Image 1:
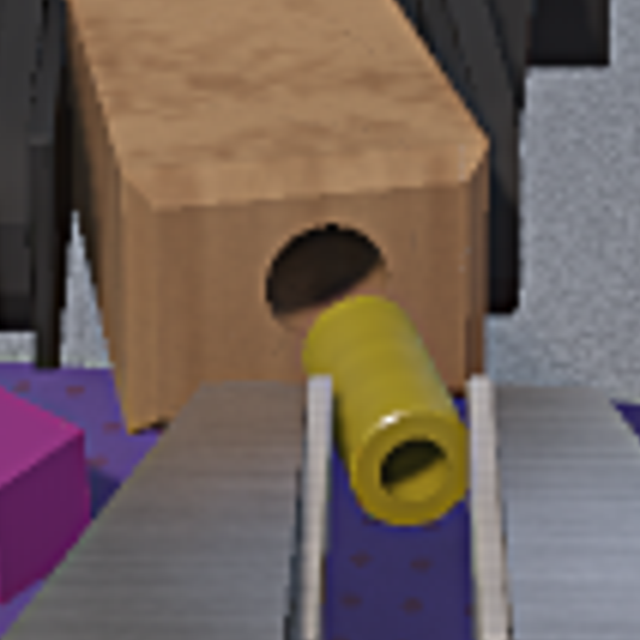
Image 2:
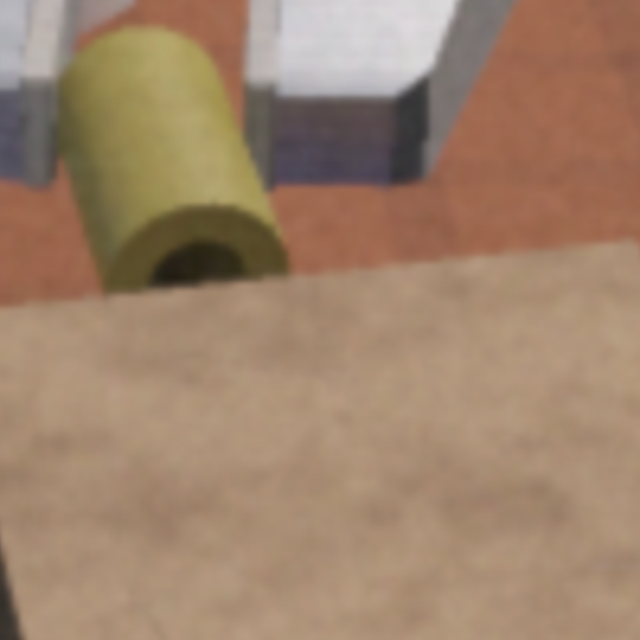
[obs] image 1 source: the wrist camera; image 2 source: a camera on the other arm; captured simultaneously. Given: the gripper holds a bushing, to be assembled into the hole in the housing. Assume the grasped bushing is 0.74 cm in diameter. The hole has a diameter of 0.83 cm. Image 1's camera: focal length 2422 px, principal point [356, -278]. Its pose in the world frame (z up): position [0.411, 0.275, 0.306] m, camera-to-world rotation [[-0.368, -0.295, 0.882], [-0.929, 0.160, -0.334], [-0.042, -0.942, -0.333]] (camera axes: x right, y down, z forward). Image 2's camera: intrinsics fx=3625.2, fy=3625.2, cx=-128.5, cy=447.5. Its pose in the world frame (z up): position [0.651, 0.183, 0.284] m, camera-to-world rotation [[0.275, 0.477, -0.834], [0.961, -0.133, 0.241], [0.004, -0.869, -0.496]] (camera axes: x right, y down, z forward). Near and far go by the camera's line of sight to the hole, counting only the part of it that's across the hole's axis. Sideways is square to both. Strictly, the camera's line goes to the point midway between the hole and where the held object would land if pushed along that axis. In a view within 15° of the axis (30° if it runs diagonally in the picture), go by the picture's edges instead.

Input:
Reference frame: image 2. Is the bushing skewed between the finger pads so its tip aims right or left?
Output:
right
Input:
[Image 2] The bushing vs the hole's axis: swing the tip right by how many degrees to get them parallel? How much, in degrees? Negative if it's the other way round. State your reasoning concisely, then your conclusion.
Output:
Tip at [198, 283]
10 mm back along its center line: [152, 153]
If it were straight, that would be at [152, 153]
The difference has a component of 0.0 px right
At about 24.2 px/mm, that's 0.0 / 24.2 = 0.0 mm
Its back end leans asin(0.0 / 10) = 0° that way
So: 0
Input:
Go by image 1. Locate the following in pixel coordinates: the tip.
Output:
[361, 351]
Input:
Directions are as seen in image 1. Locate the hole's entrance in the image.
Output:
[327, 282]
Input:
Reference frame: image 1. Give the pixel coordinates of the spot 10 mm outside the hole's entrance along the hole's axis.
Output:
[358, 353]
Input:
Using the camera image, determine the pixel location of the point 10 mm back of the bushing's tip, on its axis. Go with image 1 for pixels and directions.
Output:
[397, 431]
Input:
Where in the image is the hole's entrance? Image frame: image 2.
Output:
[253, 437]
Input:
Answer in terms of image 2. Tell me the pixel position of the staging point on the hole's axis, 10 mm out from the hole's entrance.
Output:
[201, 292]
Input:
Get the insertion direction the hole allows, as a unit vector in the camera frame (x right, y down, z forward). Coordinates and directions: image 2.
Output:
[0.12, 0.58, -0.81]
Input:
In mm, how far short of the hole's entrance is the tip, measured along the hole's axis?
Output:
10.2 mm
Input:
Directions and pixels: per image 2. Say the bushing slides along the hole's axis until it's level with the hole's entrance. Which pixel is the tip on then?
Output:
[250, 432]
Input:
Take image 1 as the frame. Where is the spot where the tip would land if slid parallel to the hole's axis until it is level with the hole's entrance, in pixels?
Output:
[328, 278]
